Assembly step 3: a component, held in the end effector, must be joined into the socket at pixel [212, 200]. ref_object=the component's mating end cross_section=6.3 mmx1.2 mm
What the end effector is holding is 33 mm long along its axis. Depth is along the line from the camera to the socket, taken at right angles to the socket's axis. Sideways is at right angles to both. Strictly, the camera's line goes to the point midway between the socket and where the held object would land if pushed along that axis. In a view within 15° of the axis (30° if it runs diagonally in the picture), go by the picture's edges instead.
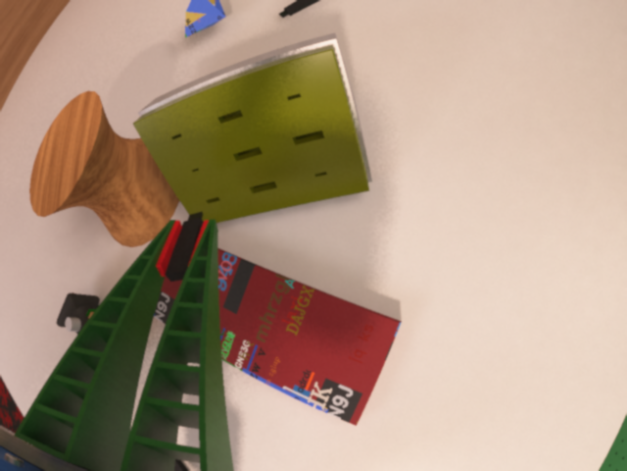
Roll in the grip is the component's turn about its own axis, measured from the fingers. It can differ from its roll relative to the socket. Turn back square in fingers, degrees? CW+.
+13°

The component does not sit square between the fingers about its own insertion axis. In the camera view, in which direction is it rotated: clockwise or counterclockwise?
Counterclockwise

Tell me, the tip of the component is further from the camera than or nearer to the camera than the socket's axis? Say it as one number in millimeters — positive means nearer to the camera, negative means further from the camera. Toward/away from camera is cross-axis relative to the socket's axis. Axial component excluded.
6

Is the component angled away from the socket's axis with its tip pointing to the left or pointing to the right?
Left

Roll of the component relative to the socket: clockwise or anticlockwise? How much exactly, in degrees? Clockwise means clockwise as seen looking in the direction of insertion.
Clockwise, 4 degrees

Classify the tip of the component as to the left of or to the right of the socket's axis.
Left

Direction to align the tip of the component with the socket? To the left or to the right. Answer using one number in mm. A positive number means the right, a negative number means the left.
4
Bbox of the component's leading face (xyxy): [189, 211, 203, 216]
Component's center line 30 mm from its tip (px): [180, 269]
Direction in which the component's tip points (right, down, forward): [-0.06, -0.71, 0.71]
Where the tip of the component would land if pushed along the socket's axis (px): [209, 188]
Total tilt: 7 degrees
